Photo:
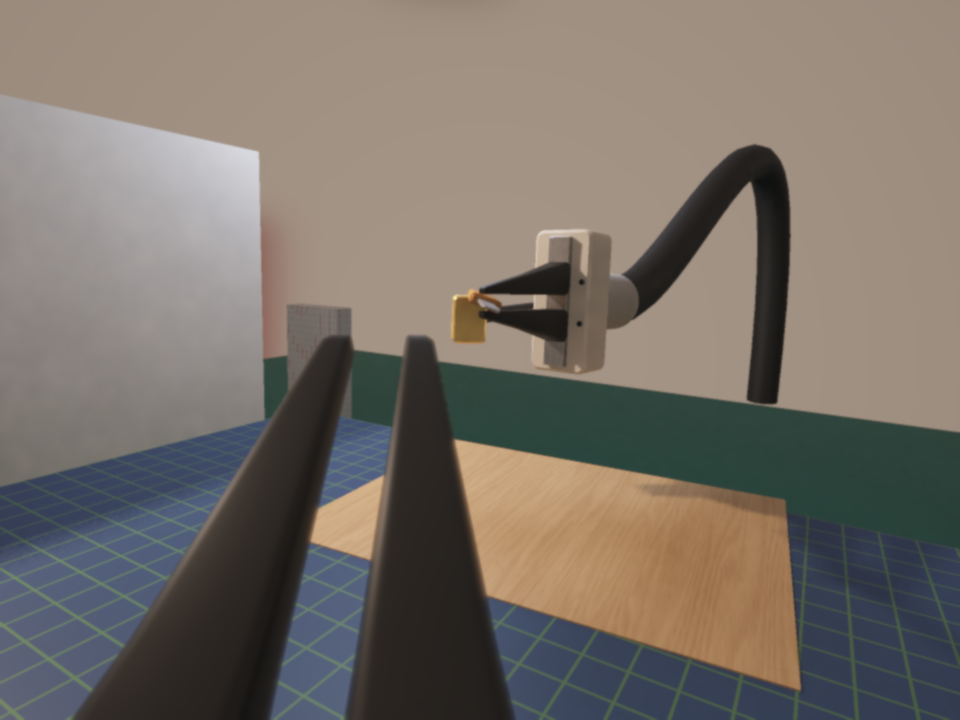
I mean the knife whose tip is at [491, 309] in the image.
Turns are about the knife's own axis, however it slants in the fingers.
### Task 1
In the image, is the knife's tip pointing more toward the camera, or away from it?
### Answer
Toward

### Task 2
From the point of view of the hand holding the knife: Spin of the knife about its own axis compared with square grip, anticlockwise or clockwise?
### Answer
Anticlockwise
